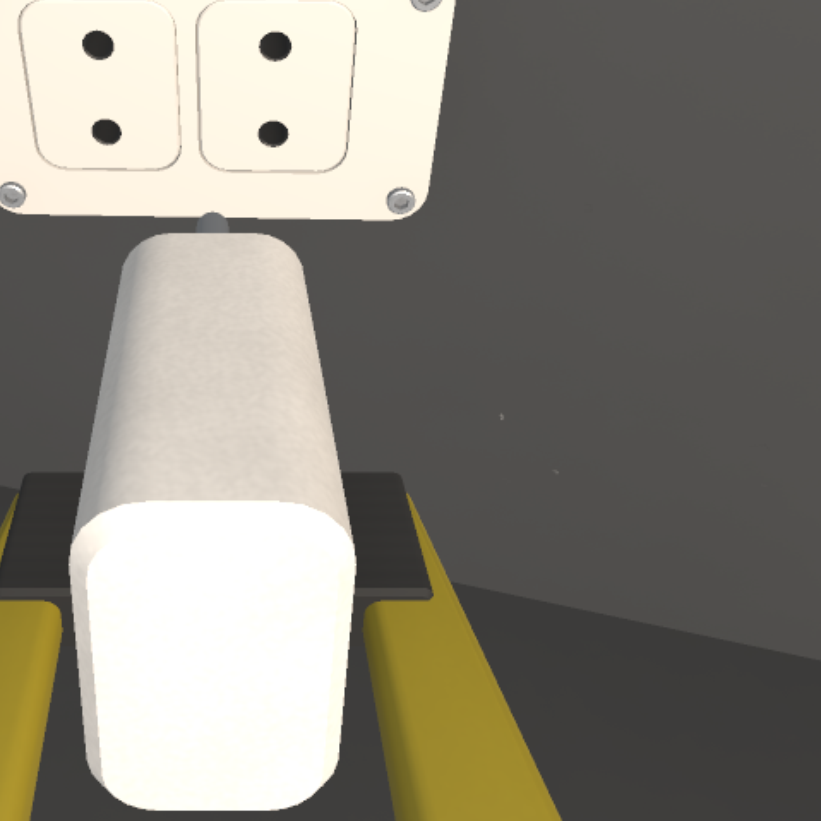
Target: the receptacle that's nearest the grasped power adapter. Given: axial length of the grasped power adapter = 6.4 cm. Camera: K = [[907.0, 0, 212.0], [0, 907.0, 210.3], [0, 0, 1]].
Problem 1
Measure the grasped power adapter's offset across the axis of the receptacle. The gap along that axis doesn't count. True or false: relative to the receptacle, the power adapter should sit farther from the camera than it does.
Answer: False
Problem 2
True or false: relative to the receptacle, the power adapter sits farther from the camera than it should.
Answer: True
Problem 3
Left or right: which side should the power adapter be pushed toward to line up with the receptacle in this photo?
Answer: right
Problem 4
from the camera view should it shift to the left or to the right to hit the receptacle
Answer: to the right
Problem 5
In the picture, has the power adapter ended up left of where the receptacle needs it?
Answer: Yes
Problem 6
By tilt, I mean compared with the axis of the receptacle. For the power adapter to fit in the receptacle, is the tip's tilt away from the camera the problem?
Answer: Yes
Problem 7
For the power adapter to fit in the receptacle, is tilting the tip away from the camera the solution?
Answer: No
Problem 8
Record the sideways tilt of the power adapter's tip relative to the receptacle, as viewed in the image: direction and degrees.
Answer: Left, 3°
